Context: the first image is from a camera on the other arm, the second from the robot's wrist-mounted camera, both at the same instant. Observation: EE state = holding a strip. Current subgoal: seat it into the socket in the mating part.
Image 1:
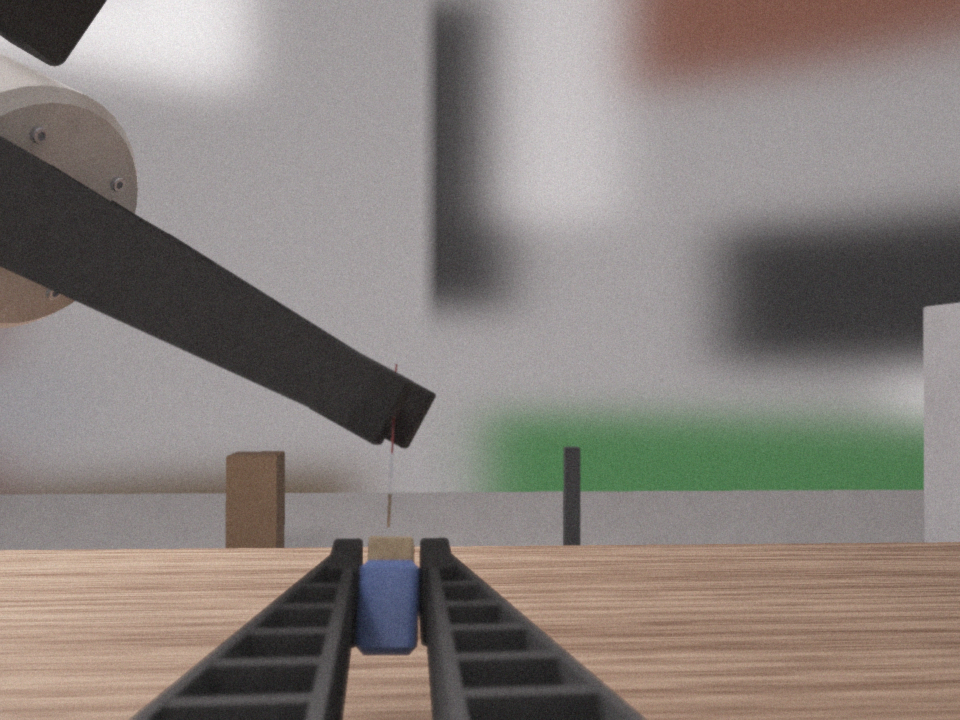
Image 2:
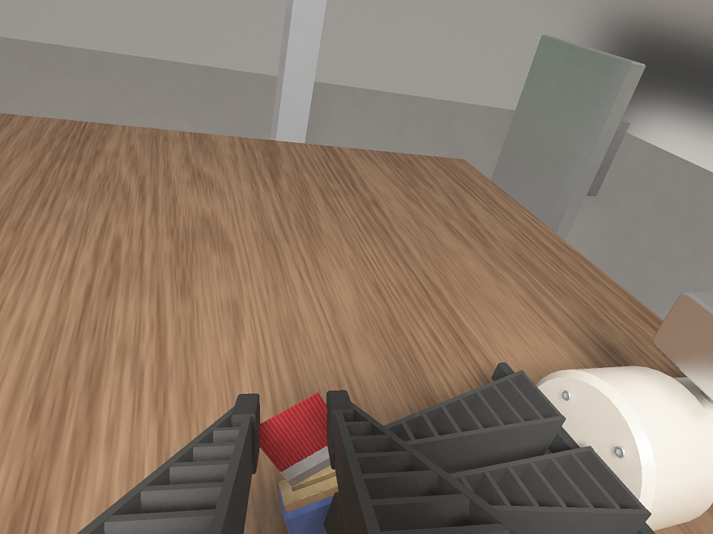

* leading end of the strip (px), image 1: (389,511)
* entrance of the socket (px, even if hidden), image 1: (393,542)
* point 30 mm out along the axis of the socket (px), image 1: (398,421)
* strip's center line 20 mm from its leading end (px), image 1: (392,437)
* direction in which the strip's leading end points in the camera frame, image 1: [0.02, 0.85, -0.52]
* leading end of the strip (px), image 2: (322,468)
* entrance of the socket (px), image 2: (325,476)
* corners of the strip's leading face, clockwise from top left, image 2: (291,484), (352,450), (353,452), (292,486)
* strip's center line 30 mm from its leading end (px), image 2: (289,420)
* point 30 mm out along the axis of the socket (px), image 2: (311,423)
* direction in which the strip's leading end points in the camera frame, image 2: [0.32, 0.73, 0.60]
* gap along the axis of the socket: 7.4 mm
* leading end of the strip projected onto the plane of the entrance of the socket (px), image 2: (326,480)
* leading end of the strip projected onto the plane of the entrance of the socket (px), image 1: (387,542)

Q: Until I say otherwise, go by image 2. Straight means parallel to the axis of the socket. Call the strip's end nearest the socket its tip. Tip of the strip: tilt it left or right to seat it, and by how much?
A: Left by 12°

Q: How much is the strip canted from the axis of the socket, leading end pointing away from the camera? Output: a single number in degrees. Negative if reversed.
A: 1

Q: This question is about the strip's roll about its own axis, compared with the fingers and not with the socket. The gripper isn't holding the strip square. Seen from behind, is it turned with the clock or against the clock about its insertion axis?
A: It's turned against the clock.

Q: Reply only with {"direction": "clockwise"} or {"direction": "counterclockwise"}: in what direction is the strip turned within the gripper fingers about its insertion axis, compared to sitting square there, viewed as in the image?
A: {"direction": "counterclockwise"}

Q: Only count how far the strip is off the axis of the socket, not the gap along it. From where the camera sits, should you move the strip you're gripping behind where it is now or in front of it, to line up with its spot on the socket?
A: Behind

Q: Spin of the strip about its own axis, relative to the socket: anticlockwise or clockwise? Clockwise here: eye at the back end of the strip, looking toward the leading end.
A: anticlockwise

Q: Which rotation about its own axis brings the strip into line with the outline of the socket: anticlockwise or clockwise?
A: clockwise

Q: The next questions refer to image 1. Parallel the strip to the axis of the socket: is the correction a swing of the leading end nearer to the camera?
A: no

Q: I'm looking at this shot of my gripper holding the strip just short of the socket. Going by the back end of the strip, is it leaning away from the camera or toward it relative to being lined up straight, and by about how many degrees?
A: Away from the camera, 12°
